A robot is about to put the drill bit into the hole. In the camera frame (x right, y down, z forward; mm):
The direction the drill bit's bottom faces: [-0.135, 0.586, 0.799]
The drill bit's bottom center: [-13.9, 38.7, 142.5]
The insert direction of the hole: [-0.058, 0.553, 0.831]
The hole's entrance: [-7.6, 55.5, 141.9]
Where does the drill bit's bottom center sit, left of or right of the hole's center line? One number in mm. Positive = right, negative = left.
-6.8
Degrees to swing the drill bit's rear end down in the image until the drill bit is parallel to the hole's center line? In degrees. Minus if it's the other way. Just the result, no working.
3
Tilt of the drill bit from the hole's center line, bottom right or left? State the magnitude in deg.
Left, 4°
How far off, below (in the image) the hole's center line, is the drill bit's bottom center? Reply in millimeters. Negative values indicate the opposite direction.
-14.3
